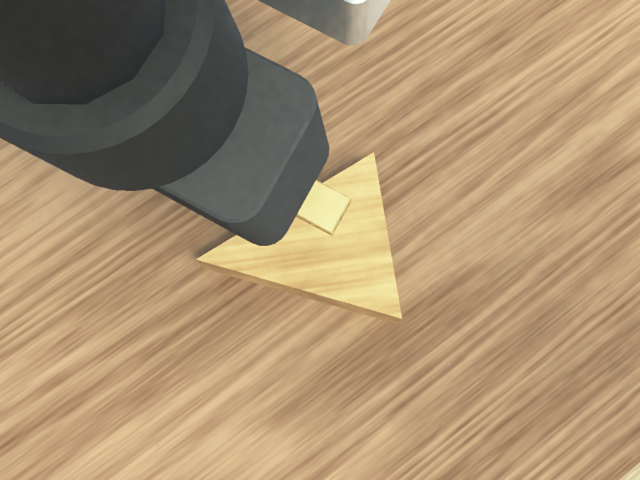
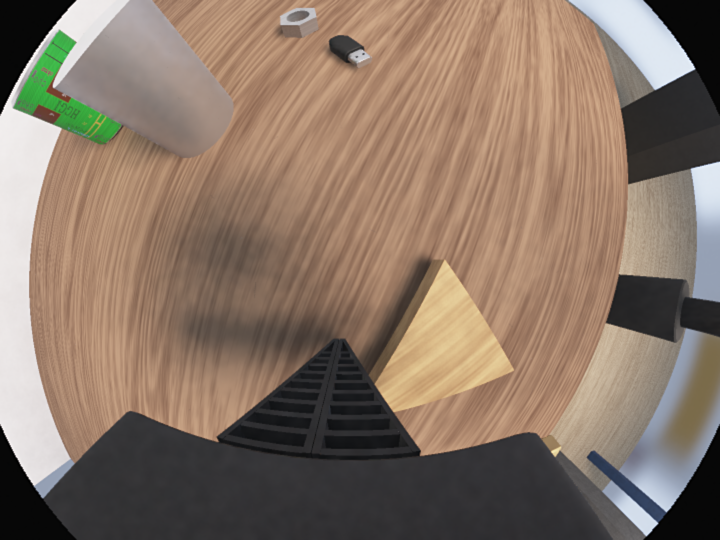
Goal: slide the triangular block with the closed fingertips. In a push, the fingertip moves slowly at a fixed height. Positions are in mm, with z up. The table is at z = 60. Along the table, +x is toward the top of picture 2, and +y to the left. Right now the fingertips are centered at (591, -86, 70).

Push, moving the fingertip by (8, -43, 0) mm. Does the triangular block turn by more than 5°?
Yes

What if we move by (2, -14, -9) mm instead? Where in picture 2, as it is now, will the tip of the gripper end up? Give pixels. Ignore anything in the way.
(368, 337)

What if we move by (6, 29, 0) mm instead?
(281, 331)

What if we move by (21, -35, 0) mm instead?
(412, 303)
